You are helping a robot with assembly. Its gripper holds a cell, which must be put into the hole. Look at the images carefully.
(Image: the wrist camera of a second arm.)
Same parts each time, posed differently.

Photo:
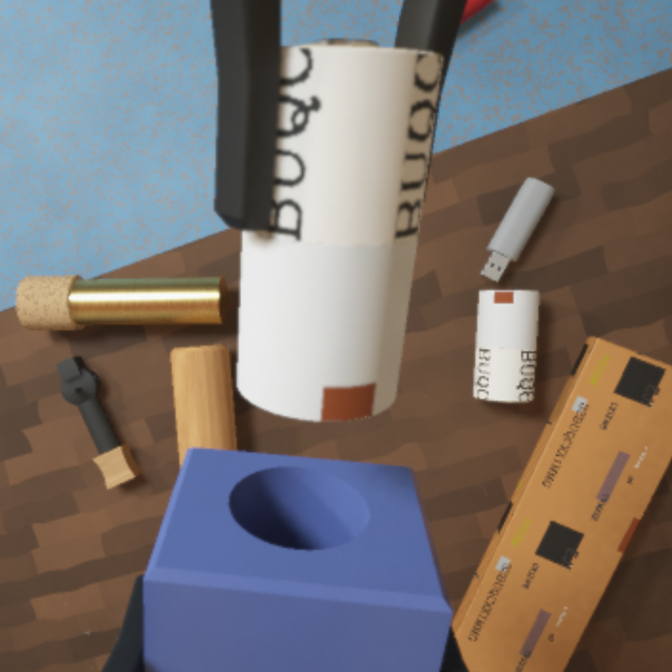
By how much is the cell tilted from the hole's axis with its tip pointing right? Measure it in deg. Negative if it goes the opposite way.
0.9
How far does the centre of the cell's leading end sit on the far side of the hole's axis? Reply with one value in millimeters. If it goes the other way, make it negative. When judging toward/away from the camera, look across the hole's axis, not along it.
-5
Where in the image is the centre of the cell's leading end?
[315, 387]
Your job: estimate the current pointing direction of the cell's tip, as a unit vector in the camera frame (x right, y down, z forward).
[-0.03, 0.92, 0.39]

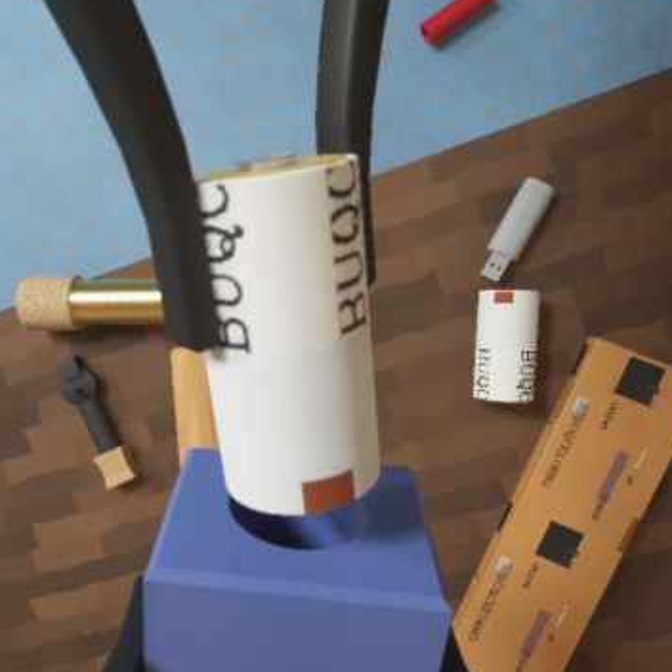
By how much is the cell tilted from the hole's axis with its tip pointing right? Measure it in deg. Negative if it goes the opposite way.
11.0
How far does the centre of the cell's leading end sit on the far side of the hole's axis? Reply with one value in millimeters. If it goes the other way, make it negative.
-8
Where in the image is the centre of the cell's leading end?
[302, 472]
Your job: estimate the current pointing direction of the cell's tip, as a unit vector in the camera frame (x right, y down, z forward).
[0.14, 0.92, 0.35]

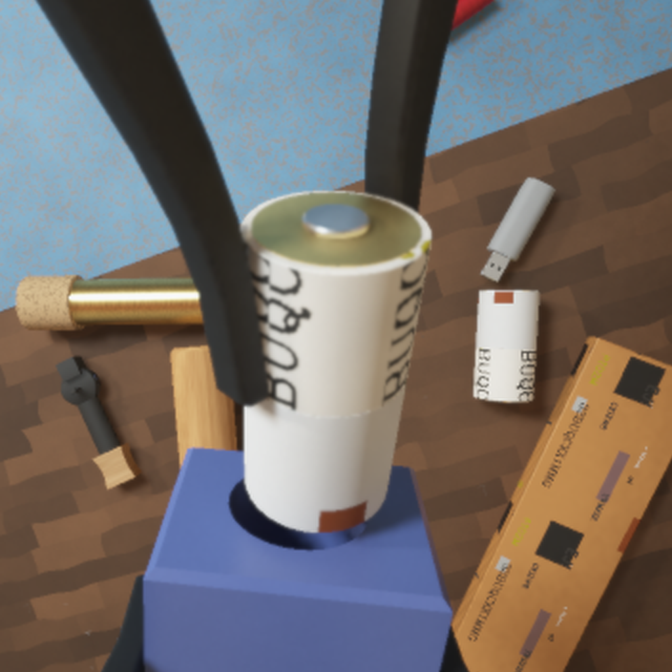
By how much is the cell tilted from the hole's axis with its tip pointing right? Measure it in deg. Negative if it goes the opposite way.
1.4
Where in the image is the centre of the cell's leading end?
[315, 477]
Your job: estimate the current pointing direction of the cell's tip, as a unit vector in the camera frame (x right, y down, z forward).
[0.01, 0.79, 0.61]
